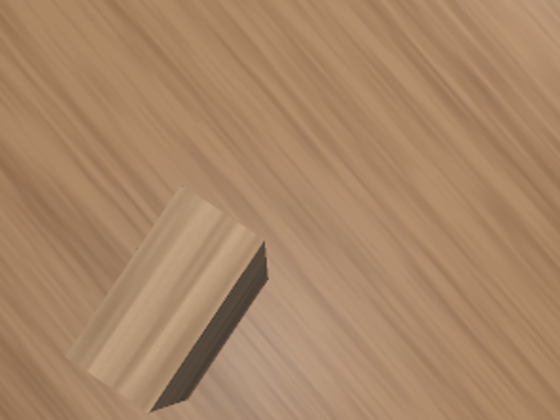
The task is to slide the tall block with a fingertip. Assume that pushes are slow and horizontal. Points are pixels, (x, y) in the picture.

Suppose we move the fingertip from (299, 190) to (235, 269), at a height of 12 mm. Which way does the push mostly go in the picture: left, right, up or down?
down

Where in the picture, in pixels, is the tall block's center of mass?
(185, 310)

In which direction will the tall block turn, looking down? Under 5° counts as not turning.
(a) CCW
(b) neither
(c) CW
b
